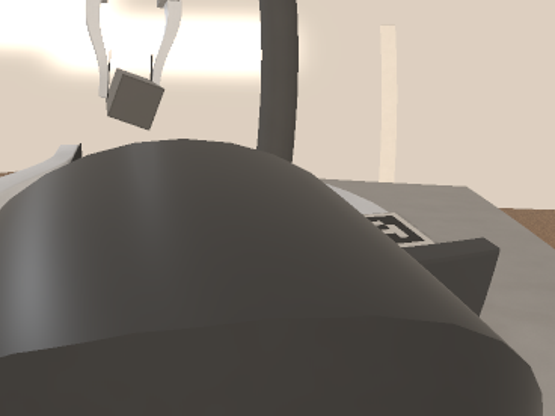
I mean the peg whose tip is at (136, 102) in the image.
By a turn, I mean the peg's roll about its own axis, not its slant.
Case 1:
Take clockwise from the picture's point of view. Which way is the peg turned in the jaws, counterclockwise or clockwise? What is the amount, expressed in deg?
Clockwise, 15°
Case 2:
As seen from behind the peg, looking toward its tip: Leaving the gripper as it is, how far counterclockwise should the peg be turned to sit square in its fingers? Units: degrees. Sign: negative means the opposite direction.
-15
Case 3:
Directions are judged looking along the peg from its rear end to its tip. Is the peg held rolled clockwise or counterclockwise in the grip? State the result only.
Counterclockwise
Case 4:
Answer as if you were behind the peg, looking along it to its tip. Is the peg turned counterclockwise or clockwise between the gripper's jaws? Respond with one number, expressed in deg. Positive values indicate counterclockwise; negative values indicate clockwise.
15
